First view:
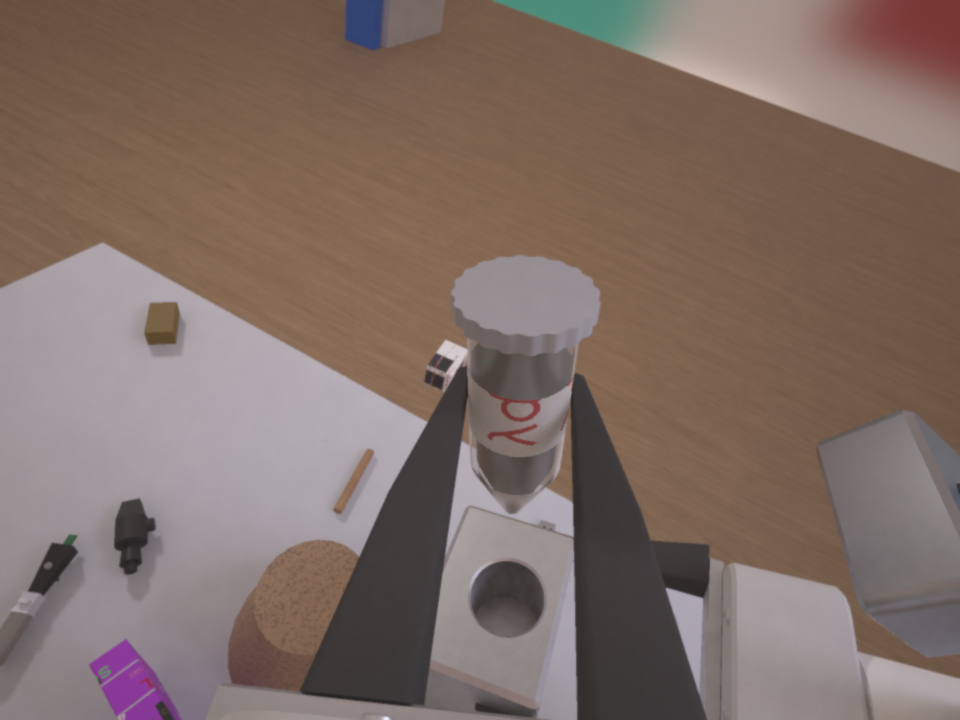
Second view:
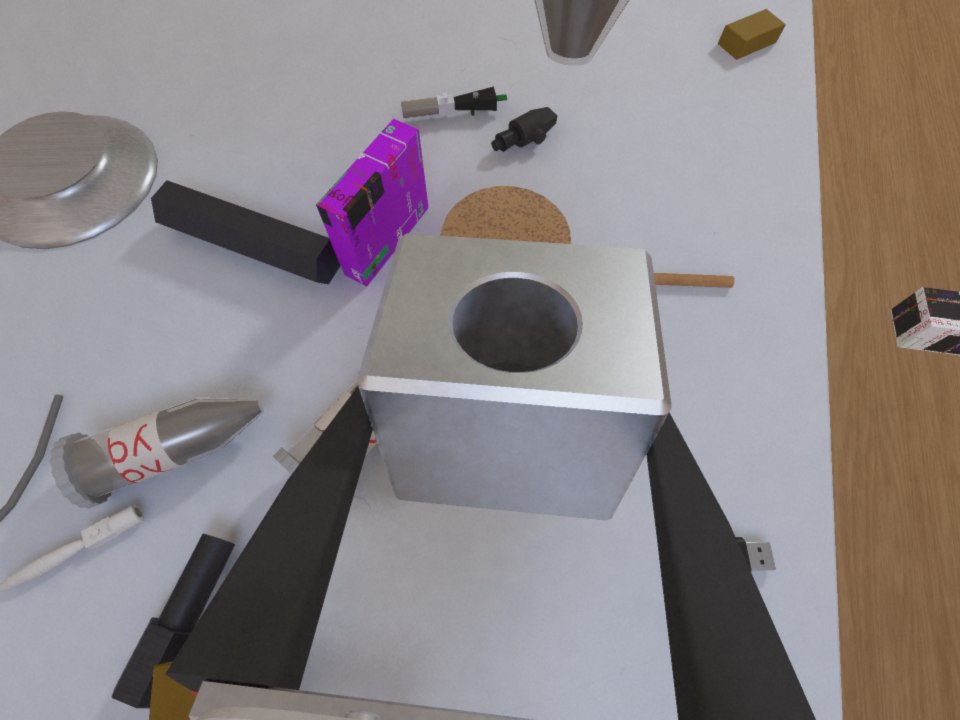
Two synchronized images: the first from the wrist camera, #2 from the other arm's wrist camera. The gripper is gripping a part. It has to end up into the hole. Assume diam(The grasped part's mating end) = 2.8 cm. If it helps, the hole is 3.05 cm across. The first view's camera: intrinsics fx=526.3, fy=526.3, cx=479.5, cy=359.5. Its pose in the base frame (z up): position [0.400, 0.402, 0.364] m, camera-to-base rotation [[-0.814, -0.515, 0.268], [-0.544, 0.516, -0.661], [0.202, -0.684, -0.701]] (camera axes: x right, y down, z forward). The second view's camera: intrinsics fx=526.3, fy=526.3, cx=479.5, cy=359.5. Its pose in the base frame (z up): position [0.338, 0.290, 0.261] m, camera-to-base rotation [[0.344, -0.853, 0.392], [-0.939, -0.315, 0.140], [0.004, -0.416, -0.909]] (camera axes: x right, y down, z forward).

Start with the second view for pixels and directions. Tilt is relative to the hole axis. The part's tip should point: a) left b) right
b
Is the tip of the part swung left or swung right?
It's swung left.
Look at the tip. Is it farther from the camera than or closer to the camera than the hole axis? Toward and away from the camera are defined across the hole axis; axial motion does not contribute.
farther
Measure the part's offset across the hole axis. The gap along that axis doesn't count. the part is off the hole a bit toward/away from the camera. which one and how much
away, 1.7 mm
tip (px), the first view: (512, 505)
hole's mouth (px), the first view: (507, 595)
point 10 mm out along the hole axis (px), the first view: (508, 584)
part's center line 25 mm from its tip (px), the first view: (515, 457)
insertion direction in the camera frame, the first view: [0.01, 0.73, 0.68]
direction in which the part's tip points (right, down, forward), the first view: [0.00, 0.77, 0.64]
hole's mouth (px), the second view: (515, 318)
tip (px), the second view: (569, 55)
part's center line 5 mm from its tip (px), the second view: (575, 18)
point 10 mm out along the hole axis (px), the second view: (517, 289)
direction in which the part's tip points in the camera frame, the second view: [-0.05, 0.61, 0.79]
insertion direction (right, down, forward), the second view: [0.00, 0.60, 0.80]
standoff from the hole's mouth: 0.0594 m
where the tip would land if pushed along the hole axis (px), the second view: (537, 315)
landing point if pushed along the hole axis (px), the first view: (507, 582)
